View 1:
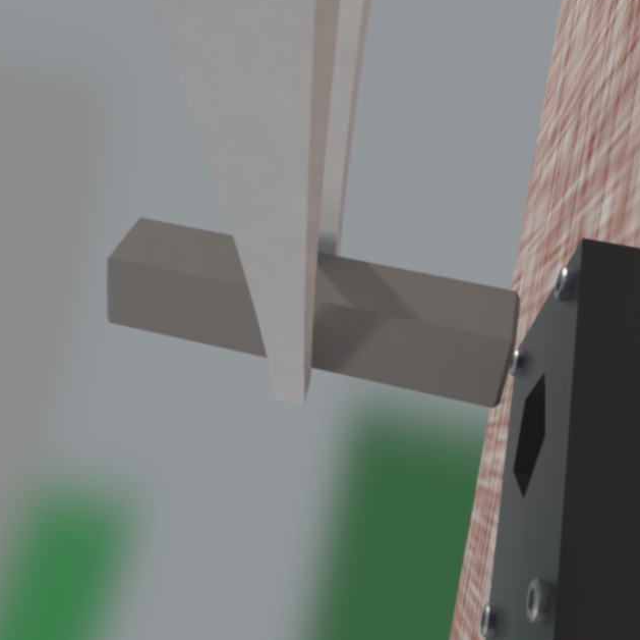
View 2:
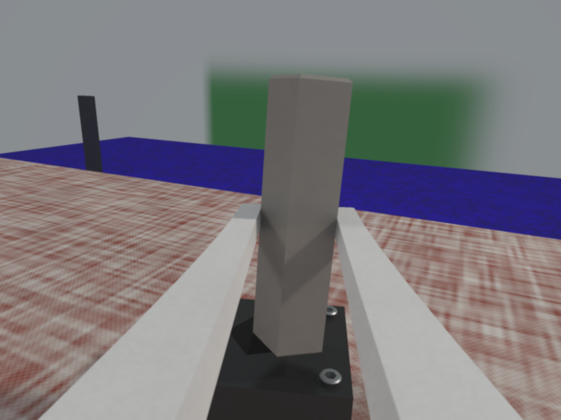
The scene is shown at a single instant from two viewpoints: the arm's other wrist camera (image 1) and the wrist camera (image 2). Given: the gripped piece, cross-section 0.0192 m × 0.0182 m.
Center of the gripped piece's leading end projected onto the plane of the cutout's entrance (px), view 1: (553, 362)
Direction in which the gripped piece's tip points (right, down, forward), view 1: [0.97, 0.21, -0.16]
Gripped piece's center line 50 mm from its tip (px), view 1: (215, 292)

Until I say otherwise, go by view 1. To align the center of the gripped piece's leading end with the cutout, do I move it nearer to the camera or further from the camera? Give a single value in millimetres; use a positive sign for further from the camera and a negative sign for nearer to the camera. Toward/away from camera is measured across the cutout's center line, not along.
7

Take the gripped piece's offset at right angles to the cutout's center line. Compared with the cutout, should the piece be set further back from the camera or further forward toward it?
Further back

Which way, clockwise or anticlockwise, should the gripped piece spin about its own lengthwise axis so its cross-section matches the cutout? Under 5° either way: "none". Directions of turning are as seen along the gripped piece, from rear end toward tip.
none
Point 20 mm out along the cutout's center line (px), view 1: (413, 411)
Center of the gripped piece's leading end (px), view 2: (290, 338)
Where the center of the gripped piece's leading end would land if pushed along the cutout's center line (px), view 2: (289, 361)
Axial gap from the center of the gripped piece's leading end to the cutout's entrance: 7 mm

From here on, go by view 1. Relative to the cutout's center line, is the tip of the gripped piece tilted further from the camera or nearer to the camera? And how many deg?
Nearer, 4°

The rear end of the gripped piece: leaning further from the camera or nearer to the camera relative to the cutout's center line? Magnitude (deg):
Further, 4°
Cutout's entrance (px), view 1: (529, 434)
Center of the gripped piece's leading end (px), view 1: (507, 353)
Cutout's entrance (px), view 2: (264, 333)

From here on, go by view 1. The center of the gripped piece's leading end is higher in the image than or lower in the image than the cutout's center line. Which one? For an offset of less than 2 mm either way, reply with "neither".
Higher

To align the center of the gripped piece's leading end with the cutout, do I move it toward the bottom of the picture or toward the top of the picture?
Down
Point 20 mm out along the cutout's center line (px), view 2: (265, 273)
